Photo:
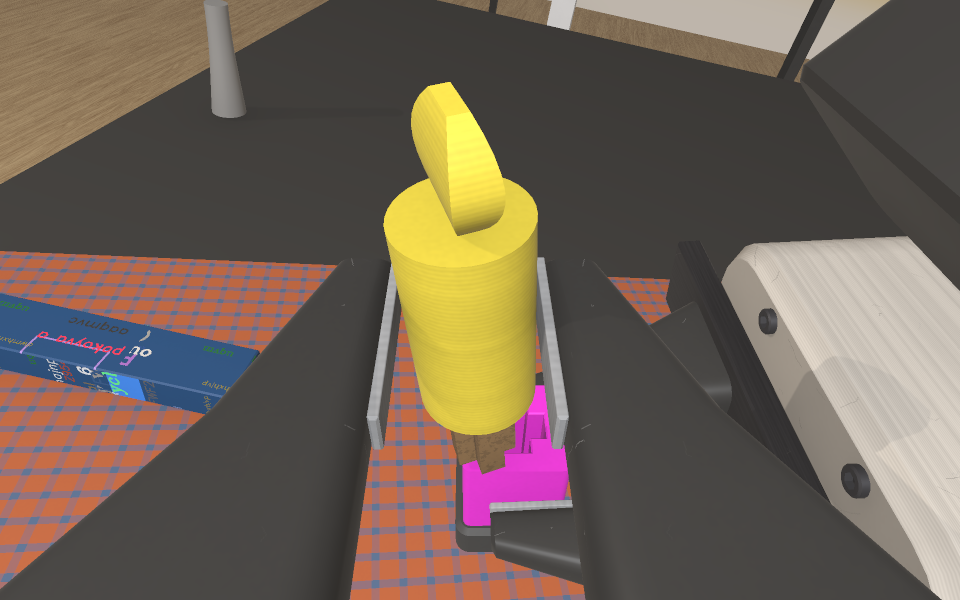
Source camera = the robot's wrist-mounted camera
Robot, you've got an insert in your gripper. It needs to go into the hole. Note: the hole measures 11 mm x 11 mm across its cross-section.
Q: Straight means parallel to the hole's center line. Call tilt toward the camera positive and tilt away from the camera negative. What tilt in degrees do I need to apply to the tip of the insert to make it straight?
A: +4°
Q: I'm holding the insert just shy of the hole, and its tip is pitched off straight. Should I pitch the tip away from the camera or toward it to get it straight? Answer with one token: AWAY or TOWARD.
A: TOWARD
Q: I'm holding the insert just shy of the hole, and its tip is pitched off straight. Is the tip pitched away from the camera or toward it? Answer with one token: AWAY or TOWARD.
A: AWAY
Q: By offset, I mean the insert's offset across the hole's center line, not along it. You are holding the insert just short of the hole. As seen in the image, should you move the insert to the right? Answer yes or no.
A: Yes
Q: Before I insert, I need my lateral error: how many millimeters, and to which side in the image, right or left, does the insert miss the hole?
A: 5.0 mm, left
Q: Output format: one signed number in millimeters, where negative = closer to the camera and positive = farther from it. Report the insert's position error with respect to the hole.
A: -6.0
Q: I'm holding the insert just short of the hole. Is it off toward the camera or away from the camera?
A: It's off toward the camera.
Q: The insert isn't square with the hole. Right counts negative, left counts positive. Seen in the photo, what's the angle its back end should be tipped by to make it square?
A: -4°
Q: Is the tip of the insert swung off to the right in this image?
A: Yes.
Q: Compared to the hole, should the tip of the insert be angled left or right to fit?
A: Left.
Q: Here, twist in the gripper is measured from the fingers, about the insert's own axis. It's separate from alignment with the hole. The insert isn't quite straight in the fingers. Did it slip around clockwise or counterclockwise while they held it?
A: It slipped around counterclockwise, 17 degrees.
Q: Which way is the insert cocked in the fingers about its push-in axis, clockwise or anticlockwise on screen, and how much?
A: anticlockwise, 17°
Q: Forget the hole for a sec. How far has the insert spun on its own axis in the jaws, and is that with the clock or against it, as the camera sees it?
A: 17 degrees against the clock
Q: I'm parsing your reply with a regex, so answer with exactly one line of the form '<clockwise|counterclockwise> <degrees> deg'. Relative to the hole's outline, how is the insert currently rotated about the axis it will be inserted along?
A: counterclockwise 17 deg
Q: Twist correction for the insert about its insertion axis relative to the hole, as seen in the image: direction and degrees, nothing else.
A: clockwise 17°
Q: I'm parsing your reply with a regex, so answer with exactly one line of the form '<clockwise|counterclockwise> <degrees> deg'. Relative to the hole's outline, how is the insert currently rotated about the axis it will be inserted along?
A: counterclockwise 17 deg
